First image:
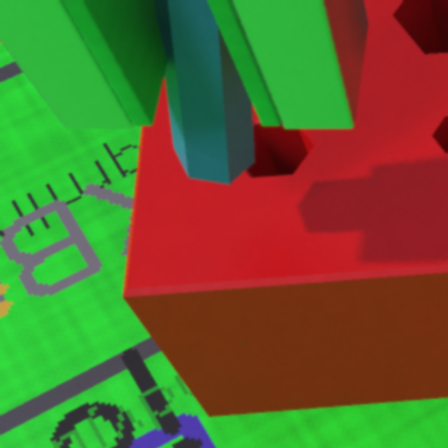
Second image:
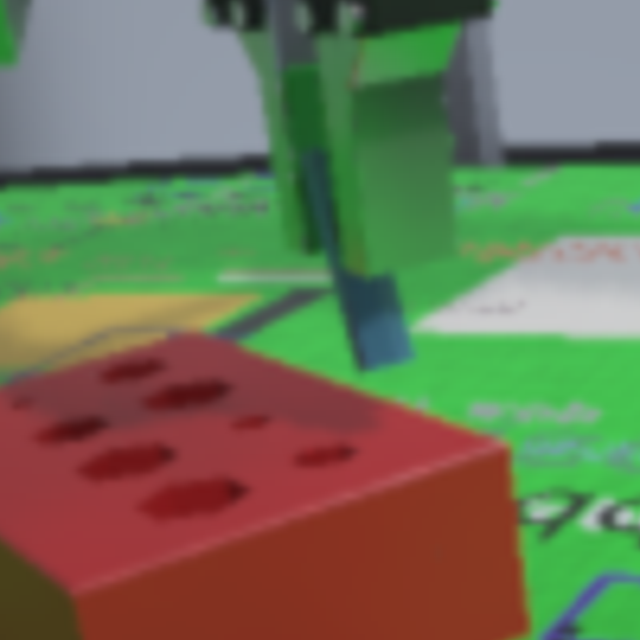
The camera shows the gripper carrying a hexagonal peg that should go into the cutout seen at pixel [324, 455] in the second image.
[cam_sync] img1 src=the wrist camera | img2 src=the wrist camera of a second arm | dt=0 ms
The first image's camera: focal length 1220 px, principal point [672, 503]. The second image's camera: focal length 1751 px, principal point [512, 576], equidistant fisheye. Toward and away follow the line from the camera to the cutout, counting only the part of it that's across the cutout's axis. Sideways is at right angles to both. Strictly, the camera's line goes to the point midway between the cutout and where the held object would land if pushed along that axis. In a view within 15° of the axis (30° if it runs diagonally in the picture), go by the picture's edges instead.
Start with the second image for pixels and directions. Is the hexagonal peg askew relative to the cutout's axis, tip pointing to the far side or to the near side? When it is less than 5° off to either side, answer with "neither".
near side
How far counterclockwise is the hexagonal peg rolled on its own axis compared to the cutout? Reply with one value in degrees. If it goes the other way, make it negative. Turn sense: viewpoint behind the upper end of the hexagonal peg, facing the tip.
-5
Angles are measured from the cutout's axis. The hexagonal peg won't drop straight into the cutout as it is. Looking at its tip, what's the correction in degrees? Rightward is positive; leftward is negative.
-7°
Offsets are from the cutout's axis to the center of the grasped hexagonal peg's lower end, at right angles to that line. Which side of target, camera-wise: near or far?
Far.
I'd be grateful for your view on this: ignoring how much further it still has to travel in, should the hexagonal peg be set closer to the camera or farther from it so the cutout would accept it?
closer
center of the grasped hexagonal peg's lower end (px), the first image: [214, 155]
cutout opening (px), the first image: [273, 147]
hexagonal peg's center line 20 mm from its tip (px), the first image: [204, 37]
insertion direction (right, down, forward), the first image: [0.00, 0.41, 0.91]
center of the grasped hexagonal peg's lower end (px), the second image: [386, 366]
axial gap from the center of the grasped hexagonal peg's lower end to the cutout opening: 12.2 mm
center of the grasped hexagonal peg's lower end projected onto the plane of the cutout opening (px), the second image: [396, 439]
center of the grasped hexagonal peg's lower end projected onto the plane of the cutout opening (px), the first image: [245, 215]
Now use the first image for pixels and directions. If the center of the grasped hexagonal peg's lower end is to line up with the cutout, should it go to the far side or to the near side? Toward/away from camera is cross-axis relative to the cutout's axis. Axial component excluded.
far side
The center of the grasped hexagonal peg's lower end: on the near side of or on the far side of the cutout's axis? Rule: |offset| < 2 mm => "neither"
near side
